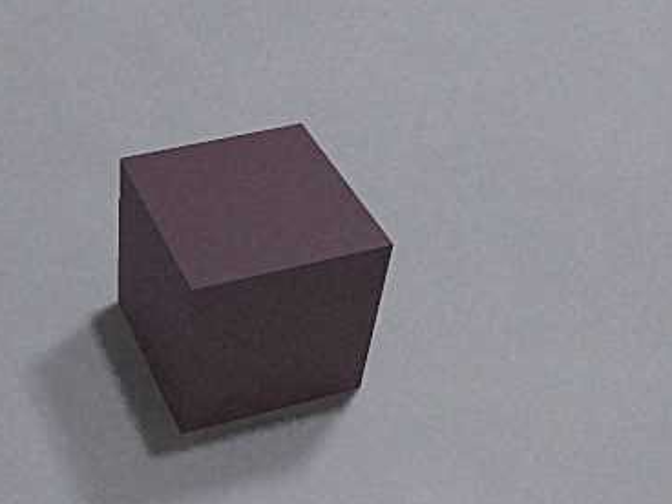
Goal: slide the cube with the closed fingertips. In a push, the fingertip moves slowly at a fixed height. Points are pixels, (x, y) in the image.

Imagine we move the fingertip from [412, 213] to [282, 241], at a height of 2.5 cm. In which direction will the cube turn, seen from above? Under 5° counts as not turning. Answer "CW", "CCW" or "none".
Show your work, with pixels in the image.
In the image, it goes mostly left.
The center of mass is at [242, 275]. Projected to the push's height, it's at [240, 291].
The push's line passes above the center of mass.
Pushing left, above the center of mass, turns it counterclockwise.
Answer: CCW
